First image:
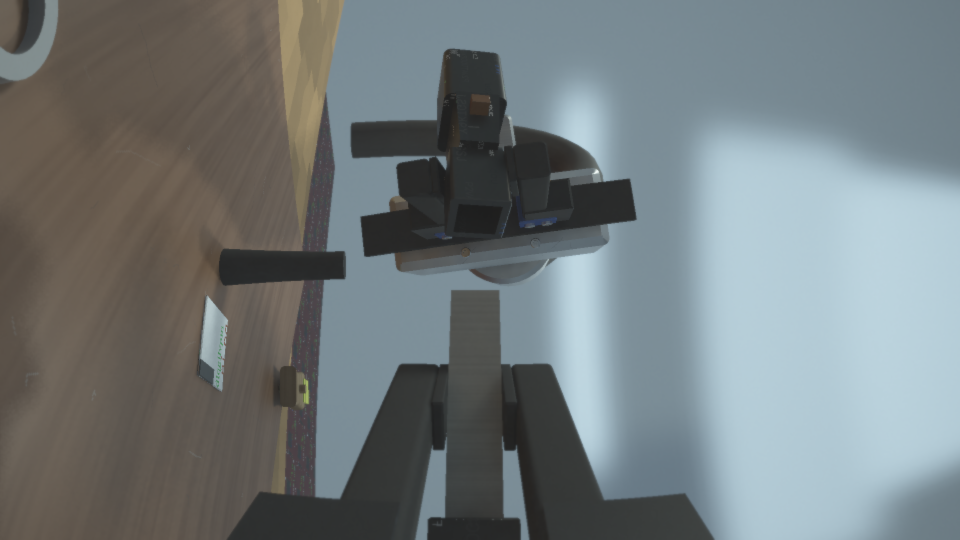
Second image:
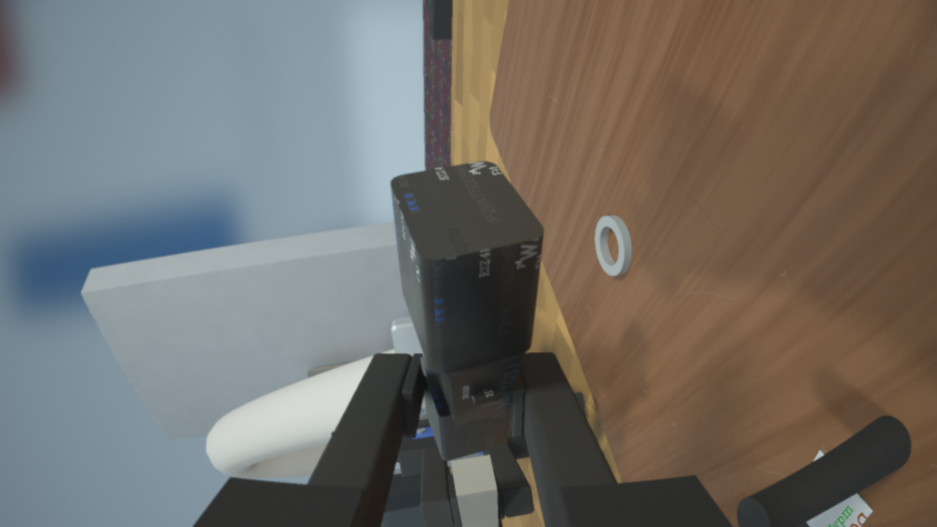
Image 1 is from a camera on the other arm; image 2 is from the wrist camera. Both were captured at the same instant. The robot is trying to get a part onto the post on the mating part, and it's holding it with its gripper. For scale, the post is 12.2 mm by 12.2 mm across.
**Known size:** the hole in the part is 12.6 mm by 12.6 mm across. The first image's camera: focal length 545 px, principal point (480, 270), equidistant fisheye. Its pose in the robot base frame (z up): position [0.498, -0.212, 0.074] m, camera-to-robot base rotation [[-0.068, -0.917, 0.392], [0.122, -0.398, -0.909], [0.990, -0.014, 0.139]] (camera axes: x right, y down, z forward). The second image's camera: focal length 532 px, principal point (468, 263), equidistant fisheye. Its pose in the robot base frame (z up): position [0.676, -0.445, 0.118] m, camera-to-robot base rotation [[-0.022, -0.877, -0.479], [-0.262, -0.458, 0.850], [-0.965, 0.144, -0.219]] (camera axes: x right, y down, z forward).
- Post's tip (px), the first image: (475, 302)
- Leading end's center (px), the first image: (477, 219)
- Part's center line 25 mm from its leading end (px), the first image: (473, 160)
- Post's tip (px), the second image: (473, 475)
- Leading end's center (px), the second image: (465, 426)
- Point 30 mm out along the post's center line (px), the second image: (467, 424)
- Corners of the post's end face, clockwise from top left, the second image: (450, 461), (489, 454), (496, 489), (456, 495)
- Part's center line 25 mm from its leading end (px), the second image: (464, 368)
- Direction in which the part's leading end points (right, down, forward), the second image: [0.01, 0.77, 0.64]
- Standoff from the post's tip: 27.5 mm
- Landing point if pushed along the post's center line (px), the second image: (471, 472)
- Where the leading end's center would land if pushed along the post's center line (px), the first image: (477, 300)
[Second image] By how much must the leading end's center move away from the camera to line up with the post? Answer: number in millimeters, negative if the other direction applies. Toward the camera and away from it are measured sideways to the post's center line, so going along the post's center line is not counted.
-1.1
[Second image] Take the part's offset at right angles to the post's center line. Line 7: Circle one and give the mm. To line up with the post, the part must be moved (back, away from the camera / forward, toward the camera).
Forward, toward the camera, 1.1 mm
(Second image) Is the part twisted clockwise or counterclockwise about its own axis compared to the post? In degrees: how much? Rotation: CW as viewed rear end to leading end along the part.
Counterclockwise, 9°
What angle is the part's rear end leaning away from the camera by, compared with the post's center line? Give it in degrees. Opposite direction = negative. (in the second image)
1
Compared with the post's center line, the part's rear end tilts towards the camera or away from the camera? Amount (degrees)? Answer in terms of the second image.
Away, 1°
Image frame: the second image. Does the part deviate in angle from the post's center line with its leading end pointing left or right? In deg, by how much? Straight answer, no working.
Left, 3°
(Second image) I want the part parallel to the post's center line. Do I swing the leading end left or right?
Right
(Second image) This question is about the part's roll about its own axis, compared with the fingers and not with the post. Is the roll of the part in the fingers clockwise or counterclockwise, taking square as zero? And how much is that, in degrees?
Counterclockwise, 18°
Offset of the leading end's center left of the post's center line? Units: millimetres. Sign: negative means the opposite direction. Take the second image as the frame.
0.5
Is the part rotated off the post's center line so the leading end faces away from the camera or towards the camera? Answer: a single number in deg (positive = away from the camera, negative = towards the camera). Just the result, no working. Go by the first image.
1
